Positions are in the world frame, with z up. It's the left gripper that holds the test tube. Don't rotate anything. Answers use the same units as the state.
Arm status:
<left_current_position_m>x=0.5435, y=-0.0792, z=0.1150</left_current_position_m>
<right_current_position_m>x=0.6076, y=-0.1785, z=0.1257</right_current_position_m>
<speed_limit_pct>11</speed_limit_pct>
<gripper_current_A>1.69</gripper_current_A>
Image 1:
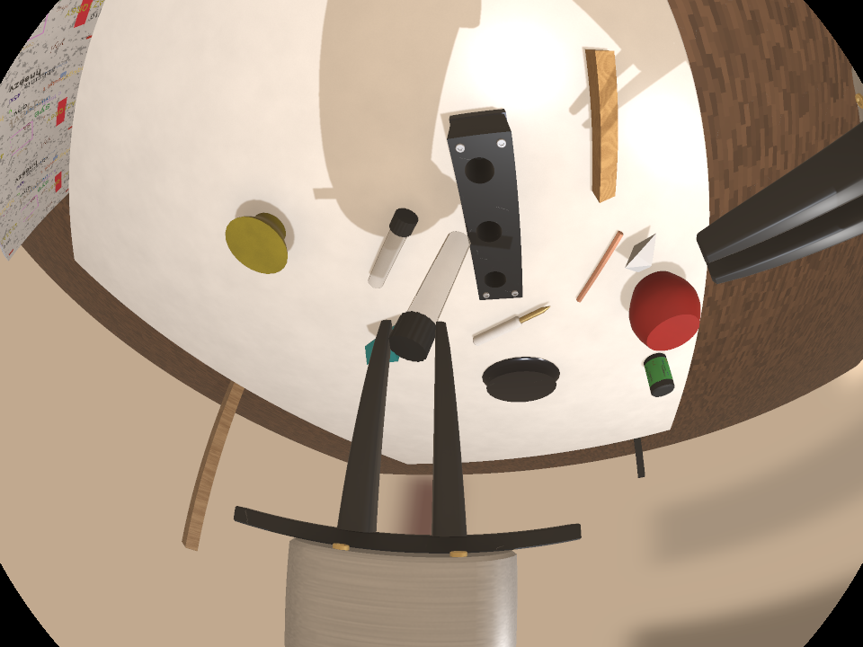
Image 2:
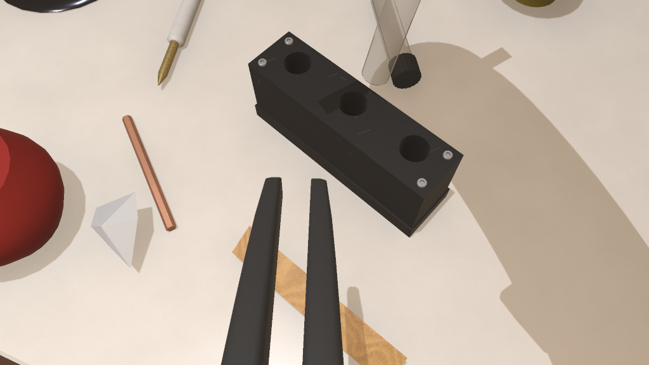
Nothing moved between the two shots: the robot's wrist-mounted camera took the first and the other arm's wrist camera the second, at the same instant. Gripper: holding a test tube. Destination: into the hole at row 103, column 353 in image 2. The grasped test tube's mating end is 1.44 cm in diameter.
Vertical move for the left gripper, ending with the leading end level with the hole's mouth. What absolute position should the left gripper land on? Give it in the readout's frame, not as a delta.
x=0.5435, y=-0.0792, z=0.1108
